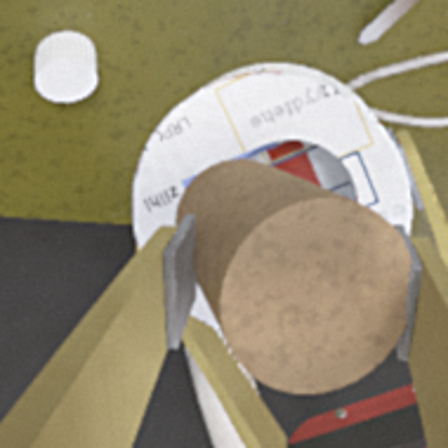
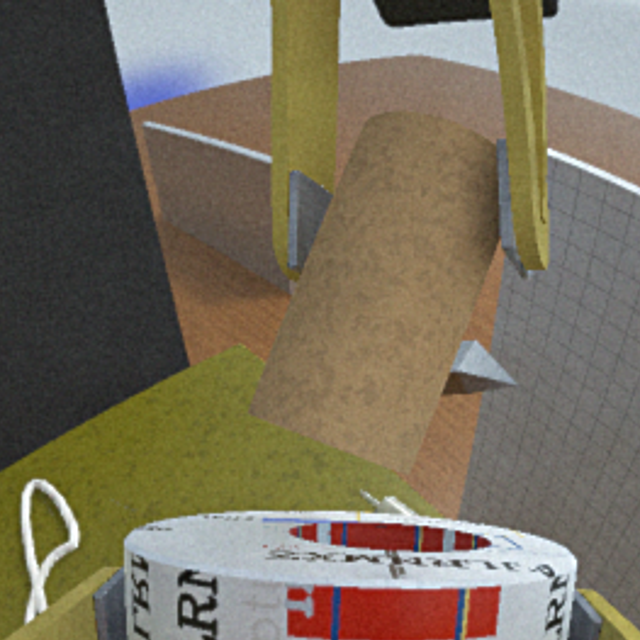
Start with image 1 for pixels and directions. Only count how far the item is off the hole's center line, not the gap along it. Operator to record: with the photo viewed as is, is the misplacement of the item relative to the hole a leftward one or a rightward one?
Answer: Leftward

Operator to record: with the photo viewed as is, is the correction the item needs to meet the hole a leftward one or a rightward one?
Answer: Rightward

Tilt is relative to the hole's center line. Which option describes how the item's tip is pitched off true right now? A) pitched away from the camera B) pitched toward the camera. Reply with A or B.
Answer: A

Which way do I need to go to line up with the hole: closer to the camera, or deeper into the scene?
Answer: Closer to the camera.

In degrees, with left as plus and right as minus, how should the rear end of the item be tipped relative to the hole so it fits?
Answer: +16°
